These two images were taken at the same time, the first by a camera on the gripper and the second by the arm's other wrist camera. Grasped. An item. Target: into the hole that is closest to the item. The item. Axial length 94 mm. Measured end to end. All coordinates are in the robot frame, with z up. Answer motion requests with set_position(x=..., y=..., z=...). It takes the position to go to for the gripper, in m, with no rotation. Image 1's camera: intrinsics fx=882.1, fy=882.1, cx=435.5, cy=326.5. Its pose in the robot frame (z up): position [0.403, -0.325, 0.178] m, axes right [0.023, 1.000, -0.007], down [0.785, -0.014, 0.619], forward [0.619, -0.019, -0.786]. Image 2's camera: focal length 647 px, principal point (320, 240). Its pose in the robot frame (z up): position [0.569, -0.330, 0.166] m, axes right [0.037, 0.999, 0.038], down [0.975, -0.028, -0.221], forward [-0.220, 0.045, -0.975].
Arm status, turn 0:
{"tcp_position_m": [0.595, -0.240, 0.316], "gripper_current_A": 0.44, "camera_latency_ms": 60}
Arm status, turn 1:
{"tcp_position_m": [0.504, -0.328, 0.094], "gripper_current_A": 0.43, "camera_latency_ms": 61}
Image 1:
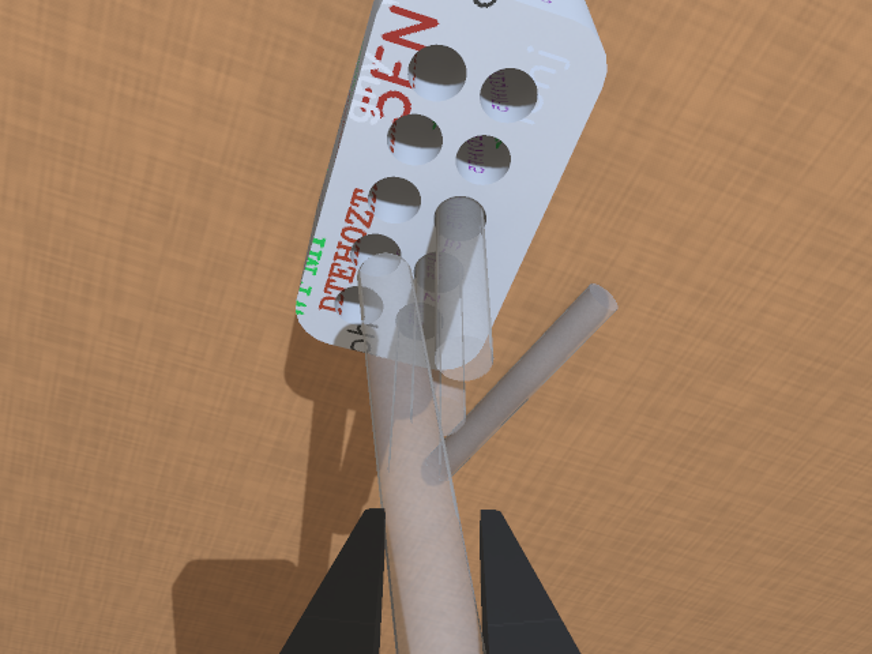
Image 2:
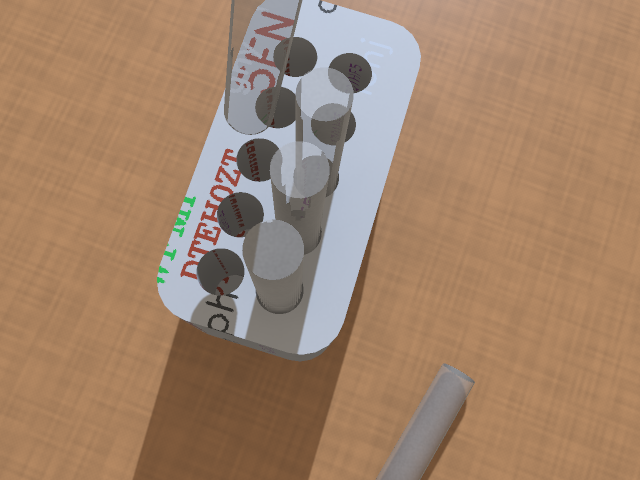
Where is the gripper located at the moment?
[0.504, -0.328, 0.094]
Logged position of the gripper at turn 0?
[0.595, -0.240, 0.316]
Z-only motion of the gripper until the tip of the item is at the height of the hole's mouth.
set_position(x=0.504, y=-0.328, z=0.063)
